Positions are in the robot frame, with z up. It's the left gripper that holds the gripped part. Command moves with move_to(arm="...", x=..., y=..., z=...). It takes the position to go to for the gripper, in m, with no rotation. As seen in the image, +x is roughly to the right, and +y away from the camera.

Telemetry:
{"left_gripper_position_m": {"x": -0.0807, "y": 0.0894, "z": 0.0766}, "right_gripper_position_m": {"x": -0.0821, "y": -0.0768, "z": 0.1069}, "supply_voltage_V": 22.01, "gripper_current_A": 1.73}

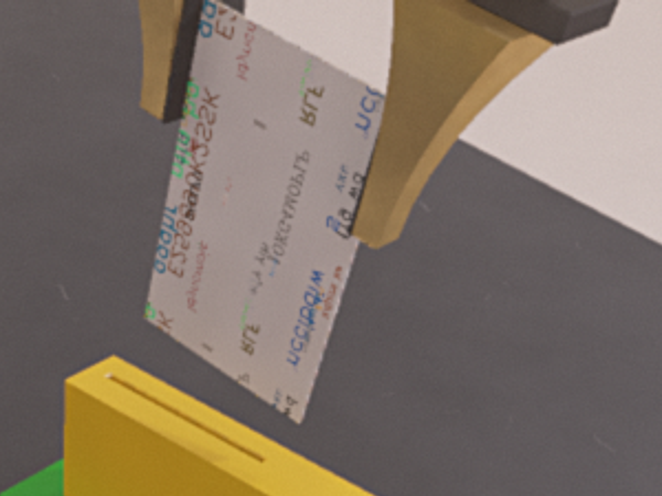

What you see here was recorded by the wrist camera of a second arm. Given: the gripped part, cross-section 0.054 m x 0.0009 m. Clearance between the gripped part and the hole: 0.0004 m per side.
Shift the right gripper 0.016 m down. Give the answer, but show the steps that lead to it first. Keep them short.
Now at {"x": -0.0821, "y": -0.0768, "z": 0.1069}
Move by {"x": 0.0000, "y": 0.0000, "z": -0.0160}
x: -0.0821 + 0.0000 = -0.0821
y: -0.0768 + 0.0000 = -0.0768
z: 0.1069 - 0.0160 = 0.0909
Final answer: move_to(arm="right", x=-0.0821, y=-0.0768, z=0.0909)

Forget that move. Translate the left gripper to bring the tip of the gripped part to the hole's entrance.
move_to(arm="left", x=-0.0894, y=0.0878, z=0.0621)
